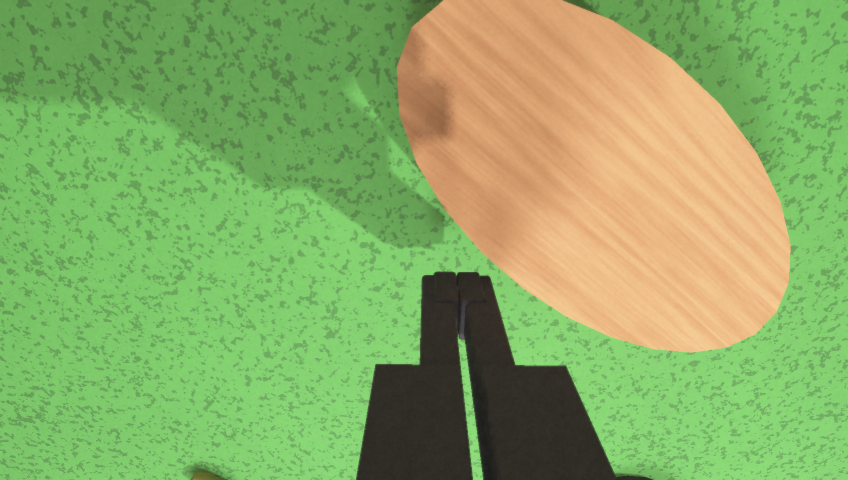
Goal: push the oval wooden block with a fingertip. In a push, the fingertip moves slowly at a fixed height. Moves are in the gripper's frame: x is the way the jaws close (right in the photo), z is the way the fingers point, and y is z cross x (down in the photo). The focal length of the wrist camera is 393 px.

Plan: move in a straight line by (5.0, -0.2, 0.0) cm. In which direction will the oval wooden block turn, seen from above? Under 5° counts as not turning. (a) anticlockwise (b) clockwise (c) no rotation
a

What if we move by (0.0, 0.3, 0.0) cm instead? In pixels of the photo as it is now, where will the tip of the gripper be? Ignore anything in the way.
(455, 297)

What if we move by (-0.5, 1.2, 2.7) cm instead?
(440, 281)

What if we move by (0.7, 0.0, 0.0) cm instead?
(473, 290)

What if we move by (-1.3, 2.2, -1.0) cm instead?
(420, 352)

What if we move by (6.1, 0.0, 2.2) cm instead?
(593, 264)

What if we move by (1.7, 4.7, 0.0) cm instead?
(492, 383)
